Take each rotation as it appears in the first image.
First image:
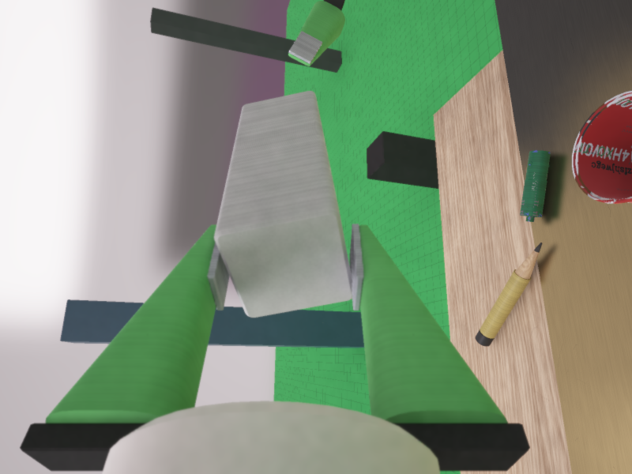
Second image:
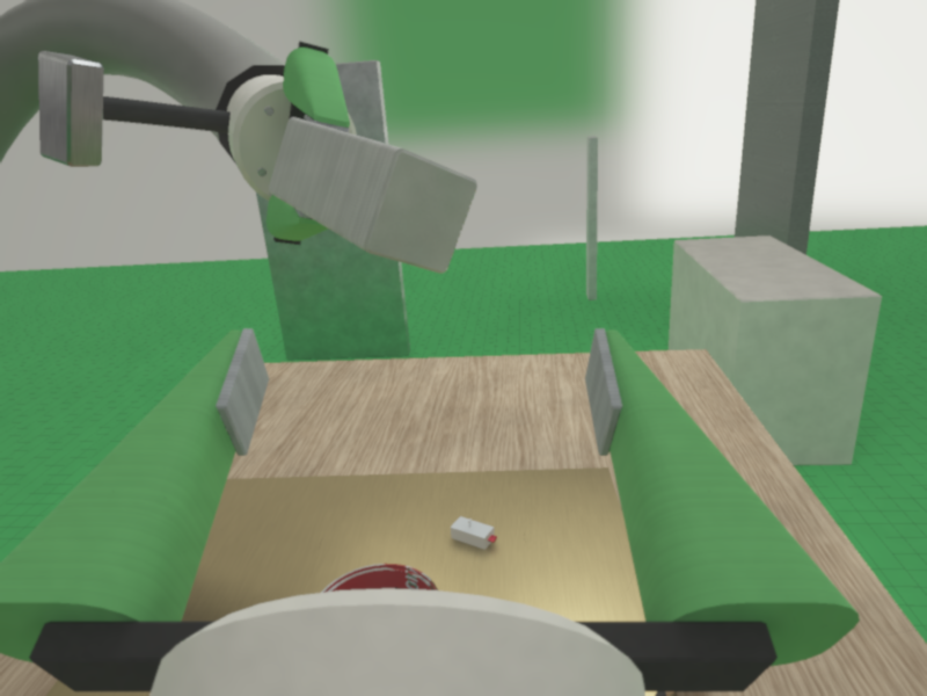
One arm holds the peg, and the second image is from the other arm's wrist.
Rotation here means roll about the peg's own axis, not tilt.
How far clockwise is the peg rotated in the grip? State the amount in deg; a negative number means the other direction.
-11
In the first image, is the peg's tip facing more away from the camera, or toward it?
Away
